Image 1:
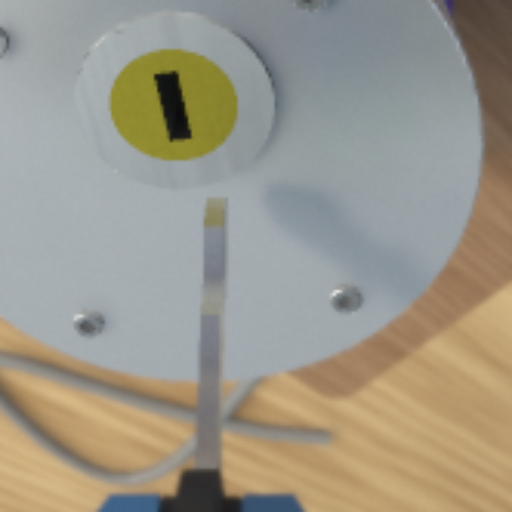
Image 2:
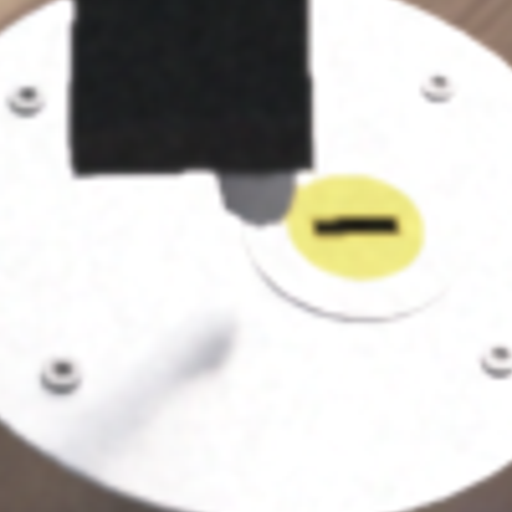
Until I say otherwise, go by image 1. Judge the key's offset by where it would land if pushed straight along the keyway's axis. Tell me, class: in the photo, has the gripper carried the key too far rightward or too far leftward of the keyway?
It has carried it too far rightward.

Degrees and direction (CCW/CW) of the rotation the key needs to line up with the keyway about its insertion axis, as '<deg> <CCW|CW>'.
8 CCW

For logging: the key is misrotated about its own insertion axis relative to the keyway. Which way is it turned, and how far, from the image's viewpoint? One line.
clockwise 8 degrees

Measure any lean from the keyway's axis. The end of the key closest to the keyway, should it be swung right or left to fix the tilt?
It should be swung right.

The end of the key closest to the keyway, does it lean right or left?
It leans left.

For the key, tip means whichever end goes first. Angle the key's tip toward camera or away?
away

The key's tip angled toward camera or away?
toward

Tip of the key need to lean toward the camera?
No

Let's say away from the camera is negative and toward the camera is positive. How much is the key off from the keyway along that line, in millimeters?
-8.0 mm

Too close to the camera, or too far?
Too far.

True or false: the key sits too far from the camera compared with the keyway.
True
